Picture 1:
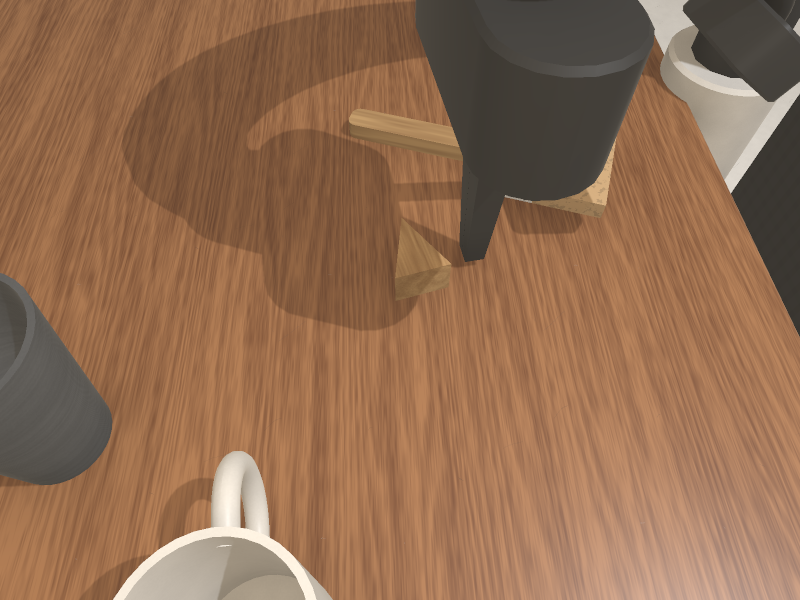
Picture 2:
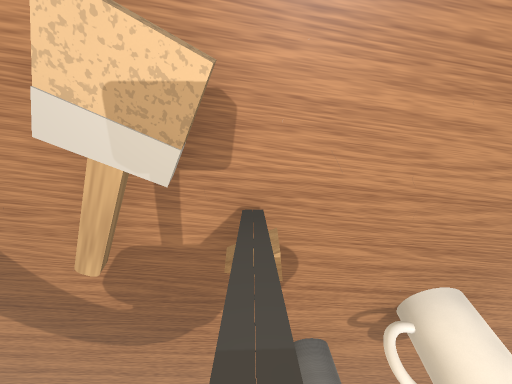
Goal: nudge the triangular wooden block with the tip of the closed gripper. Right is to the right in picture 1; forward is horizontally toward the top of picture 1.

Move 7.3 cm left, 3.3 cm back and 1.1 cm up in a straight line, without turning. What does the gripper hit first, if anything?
The triangular wooden block
